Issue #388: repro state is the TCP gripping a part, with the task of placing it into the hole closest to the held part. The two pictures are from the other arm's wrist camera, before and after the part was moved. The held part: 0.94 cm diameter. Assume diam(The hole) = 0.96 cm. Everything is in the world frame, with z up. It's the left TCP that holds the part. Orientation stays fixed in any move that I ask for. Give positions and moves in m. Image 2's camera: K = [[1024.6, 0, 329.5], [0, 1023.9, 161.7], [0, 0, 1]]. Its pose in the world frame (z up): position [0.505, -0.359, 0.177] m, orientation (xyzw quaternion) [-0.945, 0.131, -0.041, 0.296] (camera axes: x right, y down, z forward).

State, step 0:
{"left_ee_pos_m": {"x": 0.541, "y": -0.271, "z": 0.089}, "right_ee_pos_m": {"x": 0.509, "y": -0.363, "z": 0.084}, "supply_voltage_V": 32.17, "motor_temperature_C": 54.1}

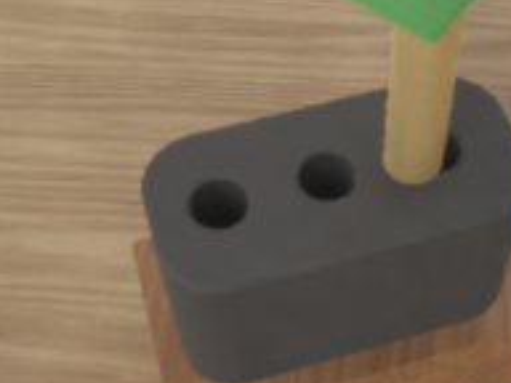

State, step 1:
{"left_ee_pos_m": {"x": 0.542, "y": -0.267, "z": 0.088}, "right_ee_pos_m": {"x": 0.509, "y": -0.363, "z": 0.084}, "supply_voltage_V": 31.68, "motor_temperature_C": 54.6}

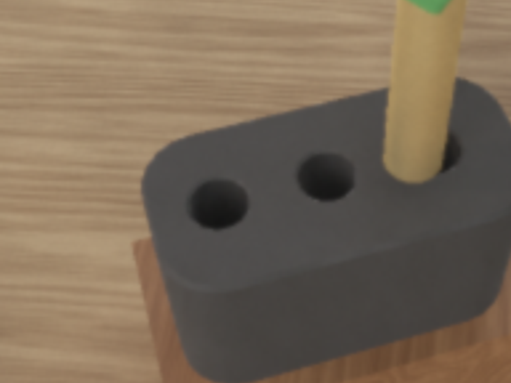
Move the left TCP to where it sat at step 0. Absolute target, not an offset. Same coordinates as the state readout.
{"x": 0.541, "y": -0.271, "z": 0.089}

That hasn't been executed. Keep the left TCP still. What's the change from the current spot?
{"x": 0.000, "y": 0.000, "z": 0.000}
